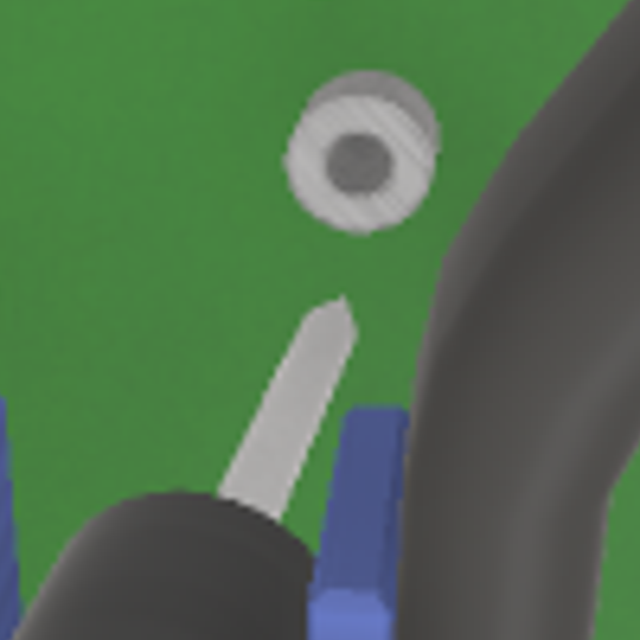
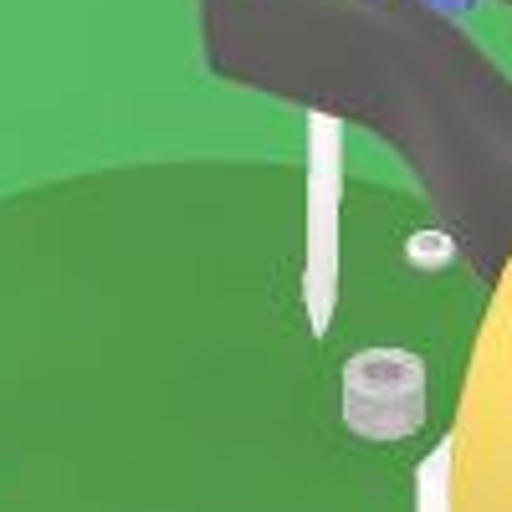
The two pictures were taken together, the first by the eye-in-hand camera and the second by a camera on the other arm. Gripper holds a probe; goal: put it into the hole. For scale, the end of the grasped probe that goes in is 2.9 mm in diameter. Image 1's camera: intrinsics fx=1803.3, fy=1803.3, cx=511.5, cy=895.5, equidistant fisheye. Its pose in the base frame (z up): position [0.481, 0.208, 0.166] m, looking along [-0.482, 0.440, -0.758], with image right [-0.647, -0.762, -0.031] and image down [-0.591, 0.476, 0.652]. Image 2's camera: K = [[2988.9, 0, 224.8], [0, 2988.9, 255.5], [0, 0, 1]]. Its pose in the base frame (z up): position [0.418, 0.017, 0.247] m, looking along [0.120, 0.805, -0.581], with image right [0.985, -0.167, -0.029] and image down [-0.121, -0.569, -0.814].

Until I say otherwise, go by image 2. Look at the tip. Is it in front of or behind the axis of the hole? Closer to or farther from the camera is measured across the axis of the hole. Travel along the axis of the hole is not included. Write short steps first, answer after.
Image 2: tip at [319, 338], hole at [384, 369]
Image 1: tip at [342, 301], hole at [358, 167]
Let g be the gap along the axis, d the offset away from image 2's camera, and s the offset to the right in image 2
s ≈ -6.2 mm
In image 2 it looks 2.9 mm out along the axis: 0.79 g + 0.61 d + 0.01 s = 2.9
In image 1 it looks 1.6 mm across the axis (right is positive): -0.65 d - 0.76 s = 1.6
Solving: g = 0.1 mm, d = 4.8 mm
=> Behind
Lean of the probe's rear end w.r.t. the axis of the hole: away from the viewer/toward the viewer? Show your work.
If it were straight, the probe would be seen about 53° from end-on
It's seen about 55° from end-on
Its rear end leans 55 - 53 = 2° away from the viewer, so its tip points toward the viewer
=> Away
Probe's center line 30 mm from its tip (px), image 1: [217, 575]
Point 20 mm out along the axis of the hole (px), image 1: [308, 308]
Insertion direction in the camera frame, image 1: [0.03, -0.65, 0.76]
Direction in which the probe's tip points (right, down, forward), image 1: [0.09, -0.64, 0.76]
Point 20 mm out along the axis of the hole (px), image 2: [384, 193]
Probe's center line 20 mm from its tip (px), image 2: [324, 158]
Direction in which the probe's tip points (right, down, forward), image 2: [-0.01, 0.84, 0.54]
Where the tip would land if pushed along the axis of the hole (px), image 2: [319, 339]
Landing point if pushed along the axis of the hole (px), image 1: [343, 300]
